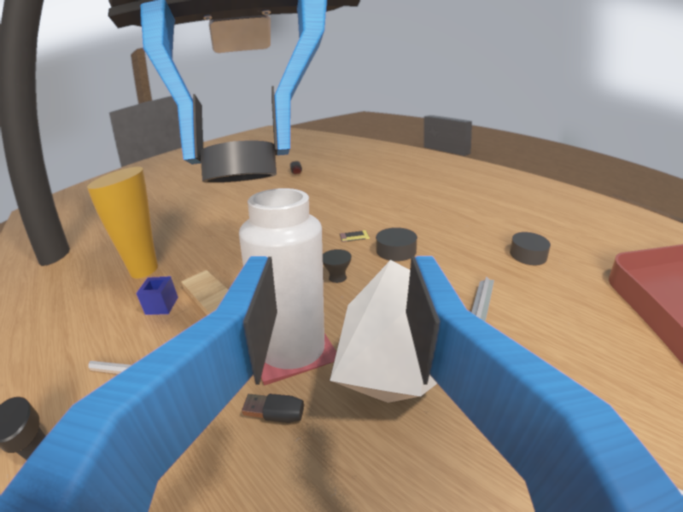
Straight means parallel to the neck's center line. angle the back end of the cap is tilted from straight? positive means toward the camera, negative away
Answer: -20.9°

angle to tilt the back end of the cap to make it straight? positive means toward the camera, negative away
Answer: +20.9°

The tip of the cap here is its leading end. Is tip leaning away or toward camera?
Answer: toward

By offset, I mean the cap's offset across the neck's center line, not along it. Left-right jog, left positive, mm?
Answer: -18 mm
